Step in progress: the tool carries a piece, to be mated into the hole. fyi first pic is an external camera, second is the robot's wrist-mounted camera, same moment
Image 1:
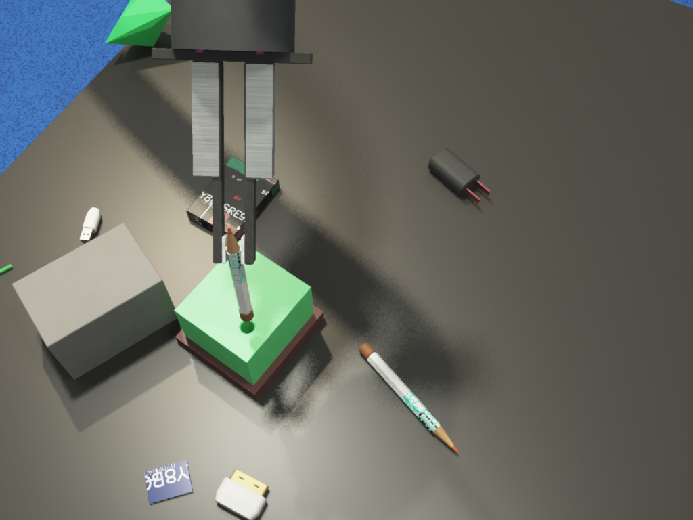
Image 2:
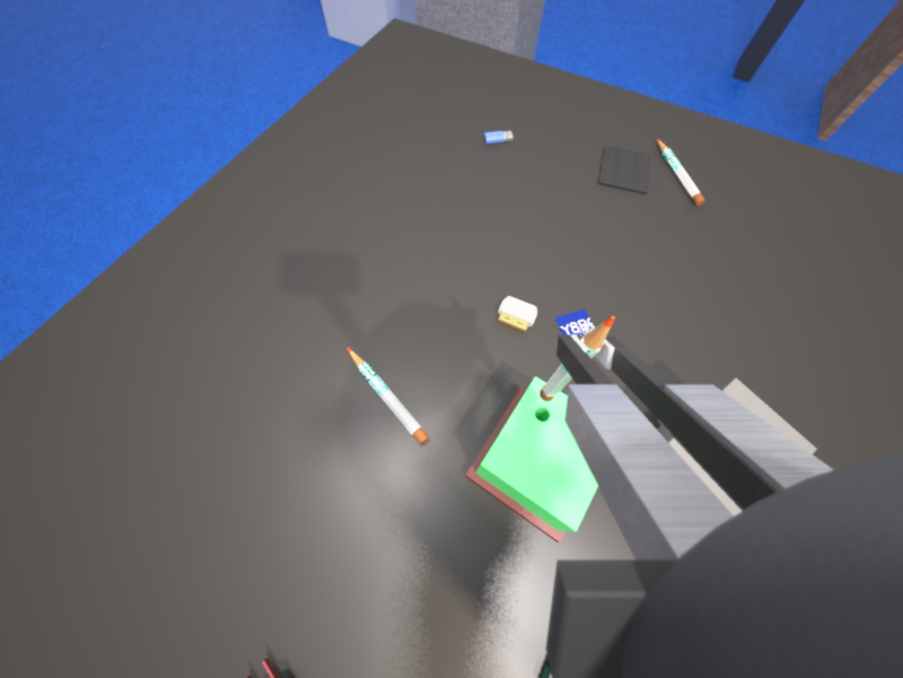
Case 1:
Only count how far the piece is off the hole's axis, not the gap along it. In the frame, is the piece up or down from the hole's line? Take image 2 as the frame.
It's up from the line in the frame.

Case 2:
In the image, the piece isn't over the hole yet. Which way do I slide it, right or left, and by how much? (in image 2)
Right, 3.6 mm

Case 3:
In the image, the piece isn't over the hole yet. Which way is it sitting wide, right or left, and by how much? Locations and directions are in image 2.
Left, 3.6 mm

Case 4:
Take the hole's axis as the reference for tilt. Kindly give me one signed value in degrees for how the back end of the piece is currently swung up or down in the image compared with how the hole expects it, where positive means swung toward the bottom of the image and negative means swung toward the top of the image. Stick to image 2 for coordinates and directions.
+2°
